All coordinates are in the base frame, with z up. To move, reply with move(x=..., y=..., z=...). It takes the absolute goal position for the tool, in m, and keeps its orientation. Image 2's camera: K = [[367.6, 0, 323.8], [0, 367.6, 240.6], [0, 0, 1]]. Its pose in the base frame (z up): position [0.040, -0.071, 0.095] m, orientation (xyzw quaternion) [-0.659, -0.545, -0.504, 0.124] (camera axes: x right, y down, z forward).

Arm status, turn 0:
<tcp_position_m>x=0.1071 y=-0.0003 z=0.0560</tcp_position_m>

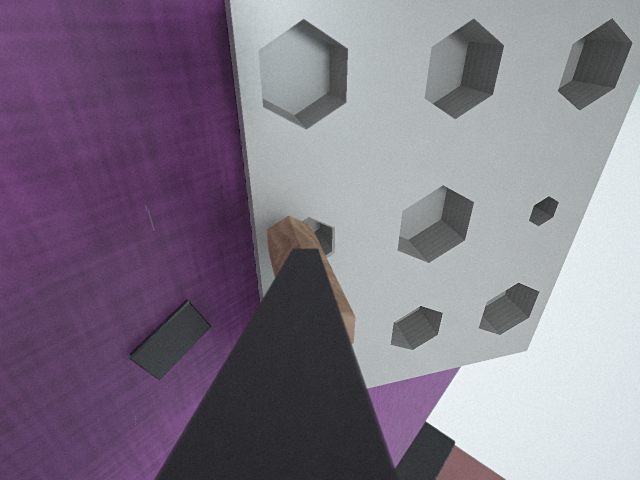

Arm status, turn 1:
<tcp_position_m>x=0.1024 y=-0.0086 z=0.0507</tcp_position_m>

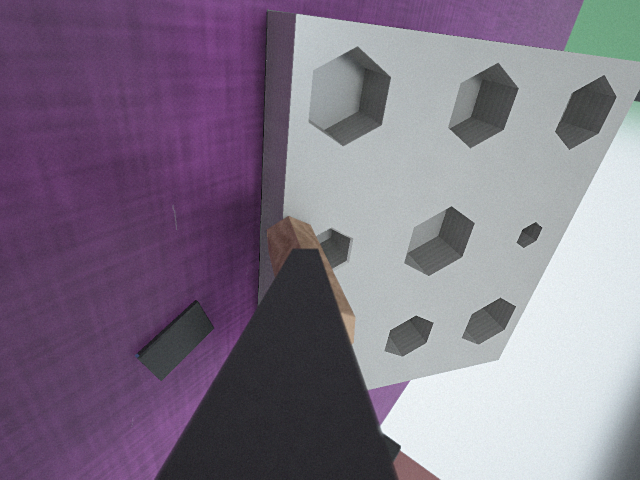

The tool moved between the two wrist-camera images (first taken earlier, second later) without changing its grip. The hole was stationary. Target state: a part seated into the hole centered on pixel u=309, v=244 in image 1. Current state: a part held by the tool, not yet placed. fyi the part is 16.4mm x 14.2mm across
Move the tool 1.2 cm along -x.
move(x=0.0904, y=-0.0086, z=0.0507)
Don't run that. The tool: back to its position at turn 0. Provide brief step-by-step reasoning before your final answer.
Now at x=0.1024 y=-0.0086 z=0.0507
Move by x=0.0047 y=0.0083 z=0.0053
x: 0.1024 + 0.0047 = 0.1071
y: -0.0086 + 0.0083 = -0.0003
z: 0.0507 + 0.0053 = 0.0560
Answer: move(x=0.1071, y=-0.0003, z=0.0560)
